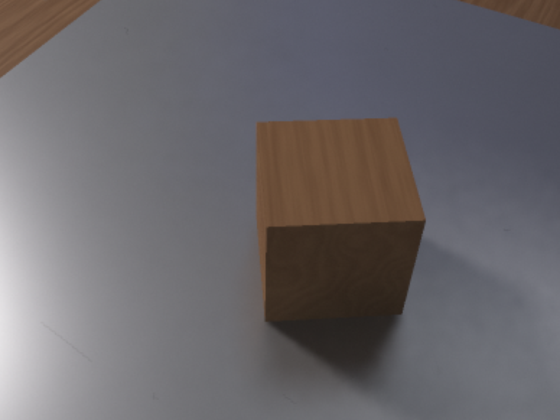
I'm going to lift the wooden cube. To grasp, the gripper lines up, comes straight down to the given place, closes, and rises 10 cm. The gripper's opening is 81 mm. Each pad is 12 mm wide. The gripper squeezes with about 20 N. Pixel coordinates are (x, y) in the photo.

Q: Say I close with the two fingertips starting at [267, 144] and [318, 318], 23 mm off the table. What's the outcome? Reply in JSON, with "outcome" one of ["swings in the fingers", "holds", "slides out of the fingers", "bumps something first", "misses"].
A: {"outcome": "holds"}
